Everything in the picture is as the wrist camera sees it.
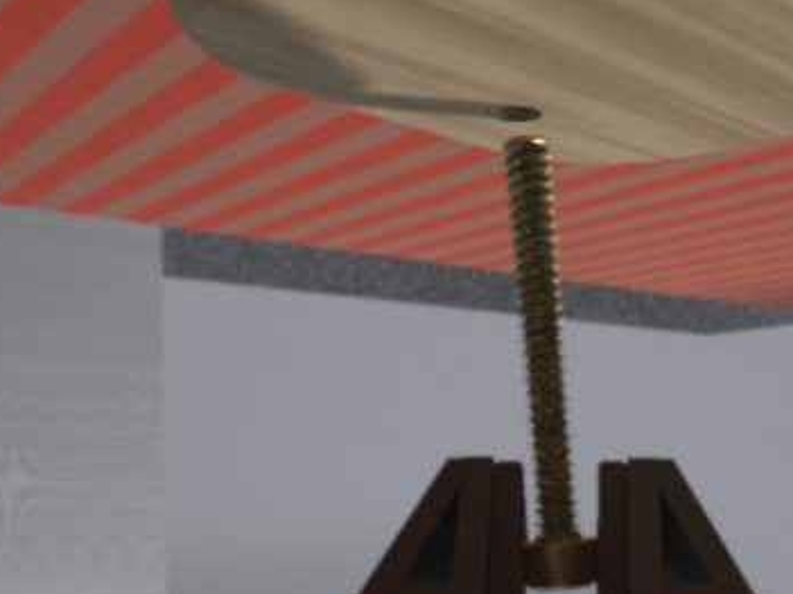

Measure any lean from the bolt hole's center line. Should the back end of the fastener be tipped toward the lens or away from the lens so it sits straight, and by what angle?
Toward the lens, 2°
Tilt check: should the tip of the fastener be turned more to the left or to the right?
right
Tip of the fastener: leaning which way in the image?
Left
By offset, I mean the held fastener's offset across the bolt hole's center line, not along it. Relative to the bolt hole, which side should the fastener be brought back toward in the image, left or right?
Left
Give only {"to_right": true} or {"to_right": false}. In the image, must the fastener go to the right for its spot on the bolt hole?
{"to_right": false}
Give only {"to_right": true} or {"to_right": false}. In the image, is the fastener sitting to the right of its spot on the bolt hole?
{"to_right": true}
